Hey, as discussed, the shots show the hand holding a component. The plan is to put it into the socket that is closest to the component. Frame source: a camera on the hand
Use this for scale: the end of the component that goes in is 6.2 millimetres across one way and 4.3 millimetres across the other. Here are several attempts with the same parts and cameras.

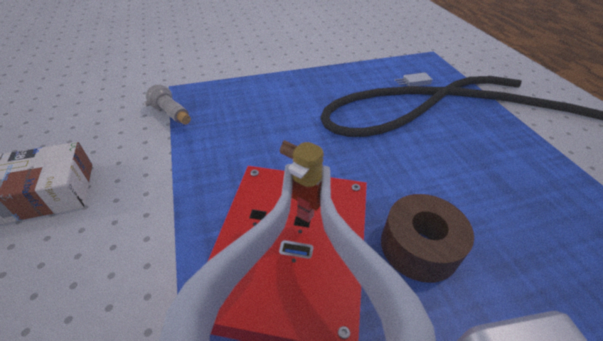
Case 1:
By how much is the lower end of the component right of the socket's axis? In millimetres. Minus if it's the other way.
1
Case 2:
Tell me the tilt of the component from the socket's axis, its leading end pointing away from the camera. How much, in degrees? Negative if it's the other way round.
0
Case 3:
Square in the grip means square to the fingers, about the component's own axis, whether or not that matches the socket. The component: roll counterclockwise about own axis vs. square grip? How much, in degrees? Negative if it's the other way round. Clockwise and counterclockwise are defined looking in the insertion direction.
-31
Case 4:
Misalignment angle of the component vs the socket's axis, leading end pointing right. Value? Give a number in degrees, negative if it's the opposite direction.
0
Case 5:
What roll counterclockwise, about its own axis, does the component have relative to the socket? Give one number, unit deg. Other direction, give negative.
-24
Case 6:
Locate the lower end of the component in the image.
x=305, y=216

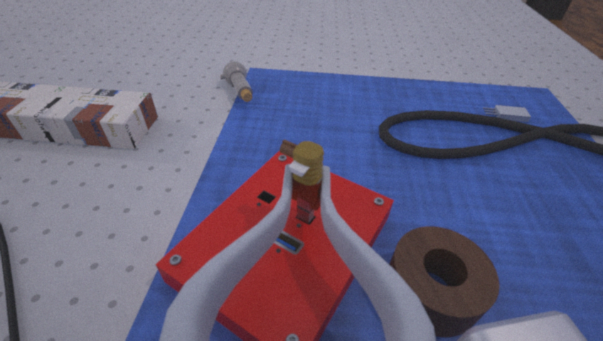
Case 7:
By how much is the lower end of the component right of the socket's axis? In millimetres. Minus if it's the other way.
0
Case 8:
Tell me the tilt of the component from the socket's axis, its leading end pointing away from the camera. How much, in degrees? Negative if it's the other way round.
0
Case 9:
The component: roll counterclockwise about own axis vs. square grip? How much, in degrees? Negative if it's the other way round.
-30
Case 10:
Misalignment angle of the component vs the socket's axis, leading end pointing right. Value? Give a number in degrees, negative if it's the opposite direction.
0
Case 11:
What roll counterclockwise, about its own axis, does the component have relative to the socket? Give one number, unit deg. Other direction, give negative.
0
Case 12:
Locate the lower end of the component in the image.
x=305, y=217
